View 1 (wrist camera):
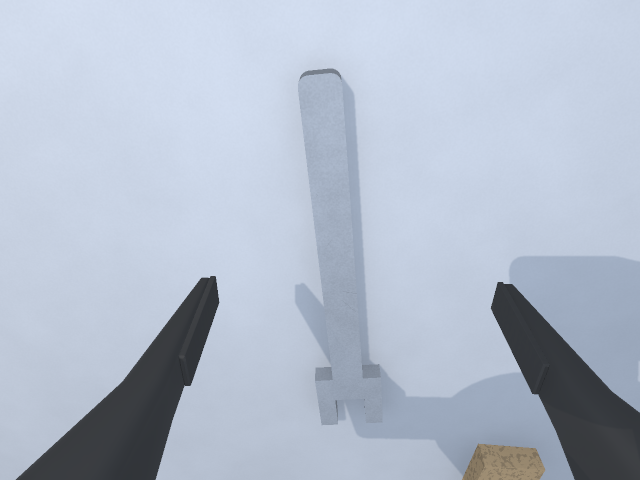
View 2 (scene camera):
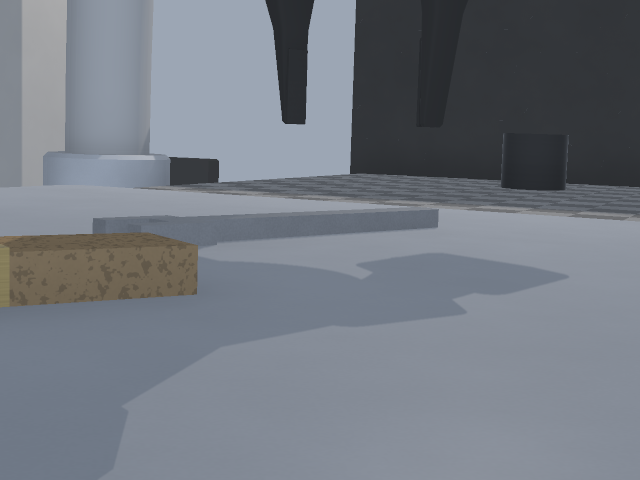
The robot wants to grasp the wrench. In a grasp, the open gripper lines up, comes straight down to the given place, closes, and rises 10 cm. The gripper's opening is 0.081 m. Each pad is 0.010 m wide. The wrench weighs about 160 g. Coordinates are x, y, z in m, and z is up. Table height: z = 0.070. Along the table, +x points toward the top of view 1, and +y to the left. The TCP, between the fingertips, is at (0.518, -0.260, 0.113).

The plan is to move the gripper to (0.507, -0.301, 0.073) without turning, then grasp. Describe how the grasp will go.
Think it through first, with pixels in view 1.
Open fingertips: (350, 250) and (562, 254)
Their height above the table: 0.003 m
Way in: a finger hits the wrench at (348, 246).
Answer: A finger hits the wrench on the way in.
